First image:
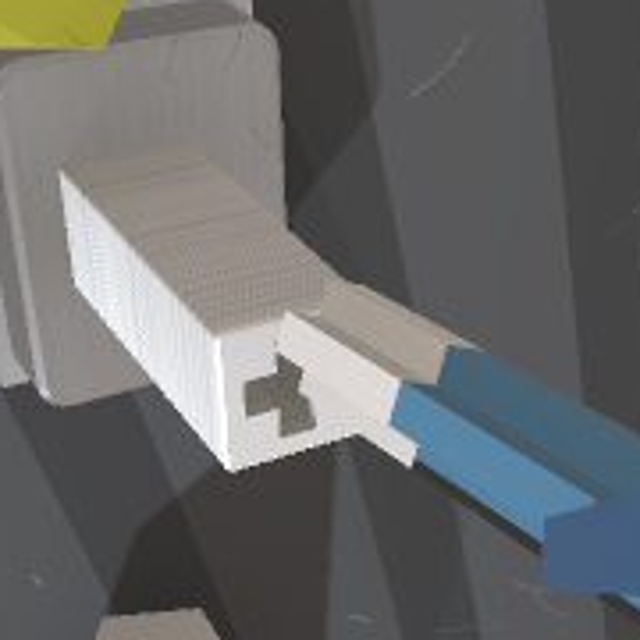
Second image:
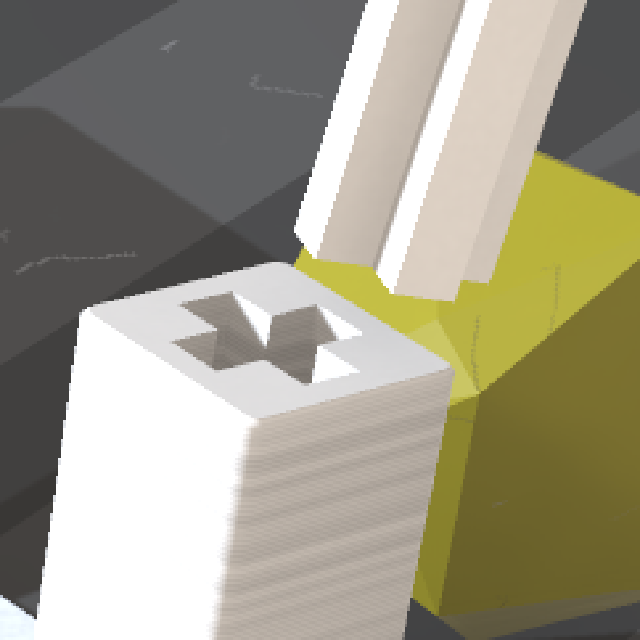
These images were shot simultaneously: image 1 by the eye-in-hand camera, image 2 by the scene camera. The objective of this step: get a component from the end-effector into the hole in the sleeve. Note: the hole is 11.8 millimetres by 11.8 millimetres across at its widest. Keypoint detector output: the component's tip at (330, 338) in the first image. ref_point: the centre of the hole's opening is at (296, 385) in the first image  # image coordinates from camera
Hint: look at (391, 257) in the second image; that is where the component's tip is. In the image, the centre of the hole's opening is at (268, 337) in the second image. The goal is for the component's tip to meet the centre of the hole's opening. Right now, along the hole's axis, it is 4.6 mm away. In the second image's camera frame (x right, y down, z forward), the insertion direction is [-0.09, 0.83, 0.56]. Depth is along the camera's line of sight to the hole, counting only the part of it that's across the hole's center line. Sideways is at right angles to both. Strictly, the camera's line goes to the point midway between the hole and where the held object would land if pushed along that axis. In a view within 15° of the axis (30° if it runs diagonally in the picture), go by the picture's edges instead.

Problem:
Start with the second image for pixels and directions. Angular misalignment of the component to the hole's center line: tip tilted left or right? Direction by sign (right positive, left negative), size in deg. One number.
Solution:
-7.7
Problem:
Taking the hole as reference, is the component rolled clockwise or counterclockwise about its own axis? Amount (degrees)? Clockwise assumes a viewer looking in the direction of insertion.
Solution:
Clockwise, 23.3 degrees
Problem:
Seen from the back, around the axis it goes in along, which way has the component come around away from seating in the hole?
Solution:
Clockwise
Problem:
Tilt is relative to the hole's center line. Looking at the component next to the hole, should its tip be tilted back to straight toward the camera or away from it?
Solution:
Its tip should be tilted back away from the camera.
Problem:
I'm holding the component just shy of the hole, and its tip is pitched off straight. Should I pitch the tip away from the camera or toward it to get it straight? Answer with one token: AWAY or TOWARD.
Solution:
AWAY
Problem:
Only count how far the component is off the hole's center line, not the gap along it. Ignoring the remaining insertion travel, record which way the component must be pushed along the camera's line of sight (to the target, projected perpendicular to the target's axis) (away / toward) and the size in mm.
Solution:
Toward, 4 mm
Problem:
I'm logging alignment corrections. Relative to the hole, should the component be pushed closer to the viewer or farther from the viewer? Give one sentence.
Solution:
It should be pushed closer to the viewer.
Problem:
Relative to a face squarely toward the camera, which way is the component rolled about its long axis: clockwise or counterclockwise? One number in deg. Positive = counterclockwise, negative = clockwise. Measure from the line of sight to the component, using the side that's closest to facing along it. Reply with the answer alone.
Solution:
+26.1
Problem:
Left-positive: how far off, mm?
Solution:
-6 mm
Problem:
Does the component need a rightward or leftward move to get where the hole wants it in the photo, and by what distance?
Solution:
Leftward, 6 mm
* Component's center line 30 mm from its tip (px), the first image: (508, 446)
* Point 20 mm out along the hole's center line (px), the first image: (392, 485)
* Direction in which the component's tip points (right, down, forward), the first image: [-0.56, -0.39, 0.73]
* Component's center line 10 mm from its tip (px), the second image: (442, 103)
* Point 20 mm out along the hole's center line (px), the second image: (320, 25)
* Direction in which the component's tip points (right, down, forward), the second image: [-0.23, 0.83, 0.50]
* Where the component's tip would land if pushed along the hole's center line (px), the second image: (378, 325)
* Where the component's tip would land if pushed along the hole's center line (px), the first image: (309, 318)
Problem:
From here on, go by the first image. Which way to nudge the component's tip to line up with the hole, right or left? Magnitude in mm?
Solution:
Left, 6 mm
